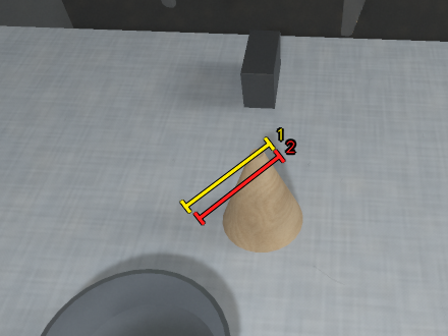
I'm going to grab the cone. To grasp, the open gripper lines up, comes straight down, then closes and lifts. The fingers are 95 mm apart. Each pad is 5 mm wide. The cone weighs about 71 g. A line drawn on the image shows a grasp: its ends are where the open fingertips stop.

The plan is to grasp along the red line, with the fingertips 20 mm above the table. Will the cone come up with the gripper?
No
